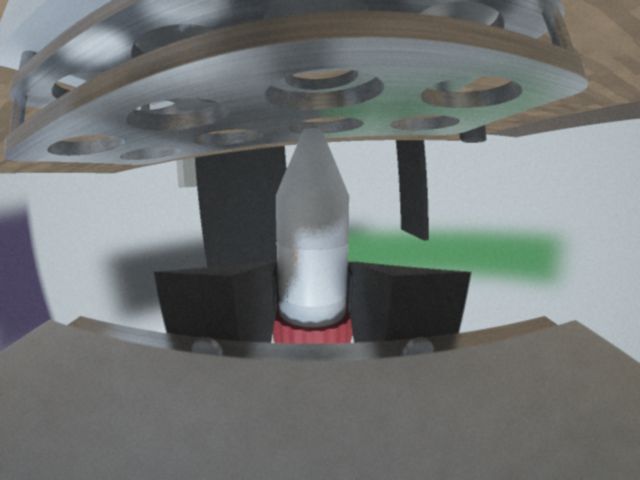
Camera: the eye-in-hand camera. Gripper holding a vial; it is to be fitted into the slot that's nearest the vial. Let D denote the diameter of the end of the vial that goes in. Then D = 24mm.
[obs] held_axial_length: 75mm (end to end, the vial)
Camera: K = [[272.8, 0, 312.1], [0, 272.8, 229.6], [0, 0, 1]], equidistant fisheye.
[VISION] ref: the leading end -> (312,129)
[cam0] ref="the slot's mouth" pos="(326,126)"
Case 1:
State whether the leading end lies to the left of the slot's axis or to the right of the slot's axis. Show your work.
Leading end at (312,129), slot at (326,126)
Gap along the axis ≈ 1.4 mm
Pushed straight in, it lands at (312,125)
Its miss has a component of 13.7 px left
Scale that way ≈ 3.03 px/mm
Offset = 13.7 / 3.03 = 4.5 mm
Final answer: left

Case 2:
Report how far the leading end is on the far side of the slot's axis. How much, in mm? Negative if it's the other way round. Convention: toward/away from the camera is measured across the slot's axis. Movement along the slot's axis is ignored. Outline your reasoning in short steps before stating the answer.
Leading end at (312,129), slot at (326,126)
Gap along the axis ≈ 1.4 mm
Pushed straight in, it lands at (312,125)
Its miss has a component of 1.8 px to the near side
Scale that way ≈ 0.65 px/mm
Offset = 1.8 / 0.65 = 2.8 mm
Final answer: -2.8

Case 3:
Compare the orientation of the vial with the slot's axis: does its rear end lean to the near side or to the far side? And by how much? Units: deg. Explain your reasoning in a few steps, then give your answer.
Leading end at (312,129)
50 mm back along its center line: (312,277)
If it were straight, that would be at (323,278)
The difference has a component of 1.2 px to the far side
At about 0.96 px/mm, that's 1.2 / 0.96 = 1.2 mm
Its rear end leans asin(1.2 / 50) = 1° that way, so its leading end points to the near side
Final answer: far side, 1°

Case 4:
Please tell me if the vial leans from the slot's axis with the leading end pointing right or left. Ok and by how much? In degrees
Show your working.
Leading end at (312,129)
50 mm back along its center line: (312,277)
If it were straight, that would be at (323,278)
The difference has a component of 11.4 px left
At about 2.9 px/mm, that's 11.4 / 2.9 = 3.9 mm
Its rear end leans asin(3.9 / 50) = 4° that way, so its leading end points right
Final answer: right, 4°

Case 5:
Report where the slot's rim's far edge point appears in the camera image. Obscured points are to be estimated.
(325,133)

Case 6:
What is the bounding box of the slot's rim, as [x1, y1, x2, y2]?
[288, 117, 363, 134]

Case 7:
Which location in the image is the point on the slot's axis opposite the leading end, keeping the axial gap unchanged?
(326,130)

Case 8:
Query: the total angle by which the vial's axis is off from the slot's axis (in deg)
5°
